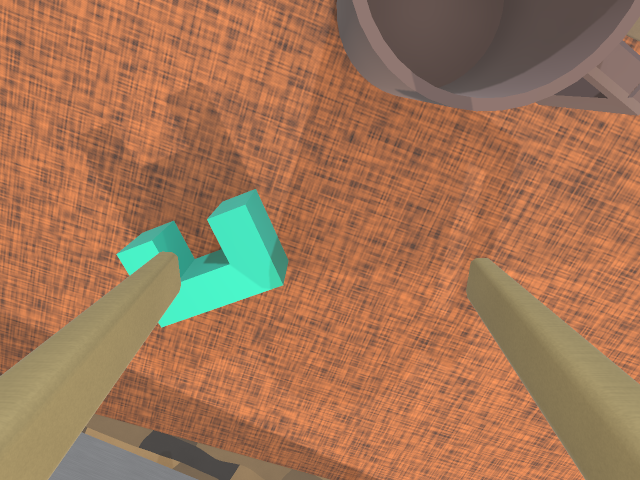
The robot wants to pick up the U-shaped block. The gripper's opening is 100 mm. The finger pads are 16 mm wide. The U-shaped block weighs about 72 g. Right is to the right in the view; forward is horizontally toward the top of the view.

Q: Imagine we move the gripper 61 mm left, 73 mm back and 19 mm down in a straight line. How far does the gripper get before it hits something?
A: All the way
